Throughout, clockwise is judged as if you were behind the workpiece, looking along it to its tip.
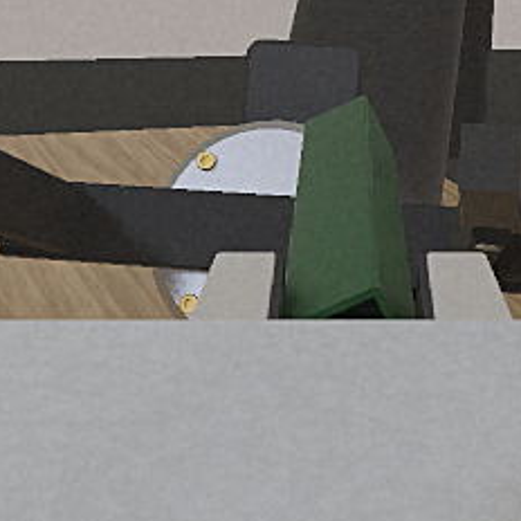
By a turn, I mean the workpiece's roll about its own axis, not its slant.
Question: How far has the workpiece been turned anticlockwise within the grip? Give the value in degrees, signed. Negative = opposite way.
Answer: +25
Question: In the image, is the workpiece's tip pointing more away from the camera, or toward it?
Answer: away
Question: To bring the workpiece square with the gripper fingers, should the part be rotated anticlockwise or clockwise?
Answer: clockwise
